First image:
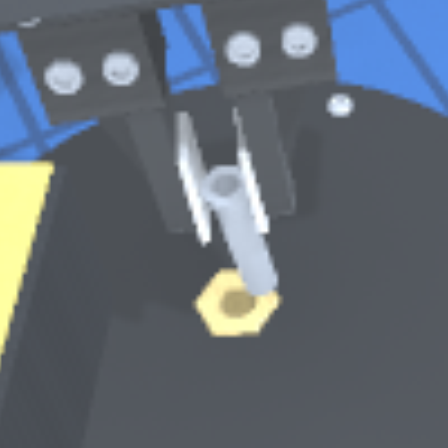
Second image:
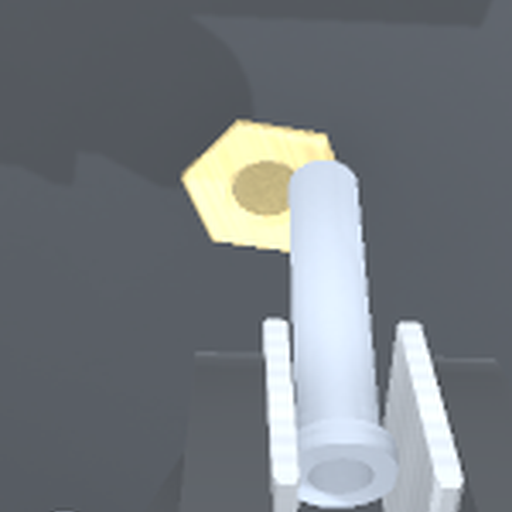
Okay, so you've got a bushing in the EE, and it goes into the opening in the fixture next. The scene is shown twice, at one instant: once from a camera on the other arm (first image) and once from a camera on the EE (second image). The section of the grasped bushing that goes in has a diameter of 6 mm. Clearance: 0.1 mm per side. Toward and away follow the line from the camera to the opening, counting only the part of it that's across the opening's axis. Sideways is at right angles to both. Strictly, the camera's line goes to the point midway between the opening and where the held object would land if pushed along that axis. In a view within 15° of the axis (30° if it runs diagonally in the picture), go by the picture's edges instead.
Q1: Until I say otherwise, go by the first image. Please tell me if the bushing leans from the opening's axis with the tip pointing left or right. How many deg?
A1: Right, 1°
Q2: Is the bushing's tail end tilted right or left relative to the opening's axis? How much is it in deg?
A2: Left, 1°
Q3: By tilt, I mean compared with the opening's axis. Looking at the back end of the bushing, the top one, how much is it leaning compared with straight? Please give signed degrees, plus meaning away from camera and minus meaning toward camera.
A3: -2°
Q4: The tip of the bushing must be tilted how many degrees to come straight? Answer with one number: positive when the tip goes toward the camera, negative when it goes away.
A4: +2°
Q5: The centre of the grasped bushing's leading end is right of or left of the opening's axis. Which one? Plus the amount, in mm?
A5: Right, 5.1 mm
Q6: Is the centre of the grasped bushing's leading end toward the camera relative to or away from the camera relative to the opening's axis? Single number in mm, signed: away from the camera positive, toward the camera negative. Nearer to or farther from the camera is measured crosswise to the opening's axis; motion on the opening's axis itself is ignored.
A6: +1.2
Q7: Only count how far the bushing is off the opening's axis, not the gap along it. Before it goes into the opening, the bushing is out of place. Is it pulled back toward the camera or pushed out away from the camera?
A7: Pushed out
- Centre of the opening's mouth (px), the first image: [236, 300]
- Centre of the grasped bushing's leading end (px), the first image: [260, 281]
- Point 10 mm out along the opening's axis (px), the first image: [225, 269]
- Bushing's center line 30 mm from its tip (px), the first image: [225, 185]
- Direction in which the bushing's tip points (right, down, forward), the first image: [0.03, 0.50, 0.86]
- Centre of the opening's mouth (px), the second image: [266, 194]
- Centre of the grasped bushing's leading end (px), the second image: [322, 186]
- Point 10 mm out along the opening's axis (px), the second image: [268, 271]
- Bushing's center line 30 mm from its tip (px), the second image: [340, 475]
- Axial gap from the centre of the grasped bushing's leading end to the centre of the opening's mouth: 1.3 mm
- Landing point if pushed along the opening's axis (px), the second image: [322, 177]
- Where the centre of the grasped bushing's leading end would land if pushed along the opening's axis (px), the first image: [262, 285]
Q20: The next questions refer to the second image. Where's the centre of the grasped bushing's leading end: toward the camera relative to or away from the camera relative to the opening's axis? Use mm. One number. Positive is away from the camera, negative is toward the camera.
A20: -1.6
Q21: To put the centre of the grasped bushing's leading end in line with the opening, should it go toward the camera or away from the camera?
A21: Away
